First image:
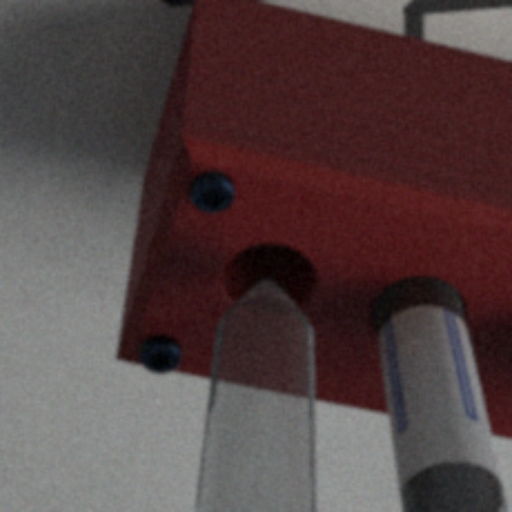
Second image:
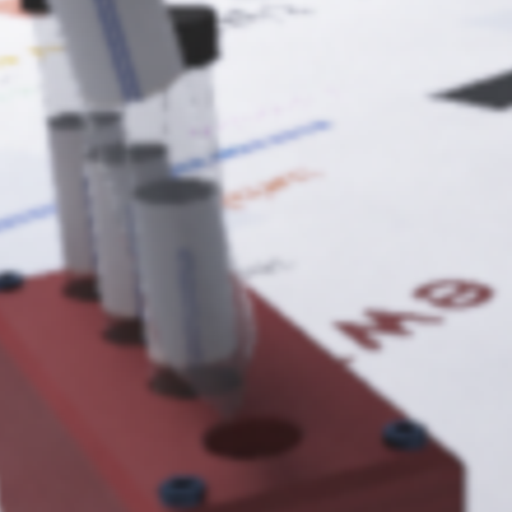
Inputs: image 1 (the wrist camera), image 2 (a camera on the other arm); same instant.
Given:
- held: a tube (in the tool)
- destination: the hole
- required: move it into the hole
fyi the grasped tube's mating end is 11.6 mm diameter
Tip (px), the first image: (267, 290)
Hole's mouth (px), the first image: (269, 282)
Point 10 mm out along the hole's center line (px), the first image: (270, 342)
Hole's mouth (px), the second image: (253, 436)
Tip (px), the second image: (228, 409)
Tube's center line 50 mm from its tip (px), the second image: (116, 32)
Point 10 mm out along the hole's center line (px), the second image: (246, 362)
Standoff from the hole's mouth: 5 mm
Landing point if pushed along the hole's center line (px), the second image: (232, 446)
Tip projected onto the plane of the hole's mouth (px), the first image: (266, 261)
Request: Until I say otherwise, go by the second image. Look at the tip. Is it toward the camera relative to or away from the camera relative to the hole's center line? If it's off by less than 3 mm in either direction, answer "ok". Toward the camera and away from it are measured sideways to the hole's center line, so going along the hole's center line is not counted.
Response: ok
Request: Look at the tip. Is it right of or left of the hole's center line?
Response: Left
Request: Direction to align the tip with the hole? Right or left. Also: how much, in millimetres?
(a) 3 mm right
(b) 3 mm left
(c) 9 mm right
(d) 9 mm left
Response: a
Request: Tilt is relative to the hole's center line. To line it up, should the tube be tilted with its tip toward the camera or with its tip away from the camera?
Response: Tilt it 8.9° with its tip toward the camera.
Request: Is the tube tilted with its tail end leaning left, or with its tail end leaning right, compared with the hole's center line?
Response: Left
